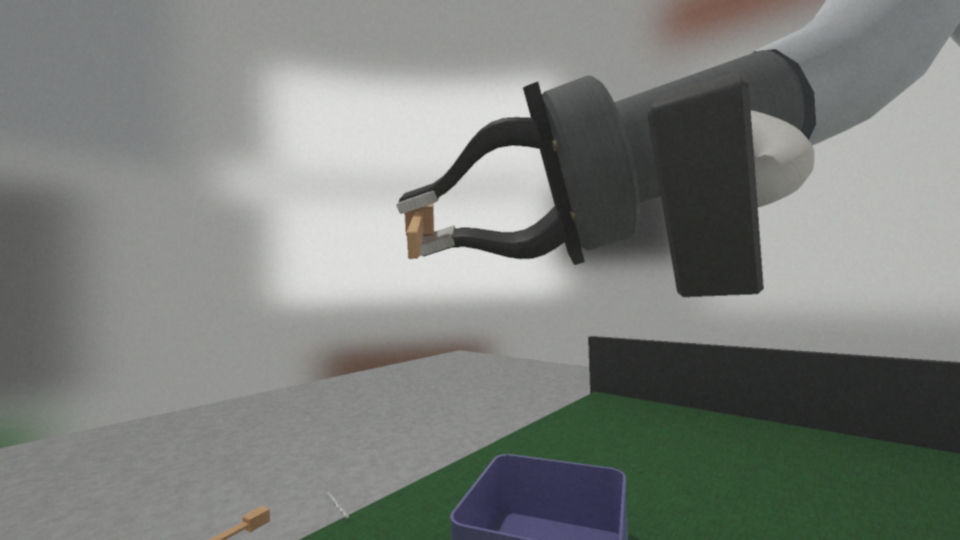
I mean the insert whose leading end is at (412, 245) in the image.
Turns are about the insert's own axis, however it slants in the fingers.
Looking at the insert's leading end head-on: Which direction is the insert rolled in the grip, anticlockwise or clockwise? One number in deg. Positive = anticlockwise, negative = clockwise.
-19
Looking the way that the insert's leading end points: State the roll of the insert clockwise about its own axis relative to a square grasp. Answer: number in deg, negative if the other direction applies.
-19
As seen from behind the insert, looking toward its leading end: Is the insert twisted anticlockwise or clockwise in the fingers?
anticlockwise
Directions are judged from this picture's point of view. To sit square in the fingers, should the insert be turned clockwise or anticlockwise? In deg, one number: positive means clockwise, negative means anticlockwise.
-19
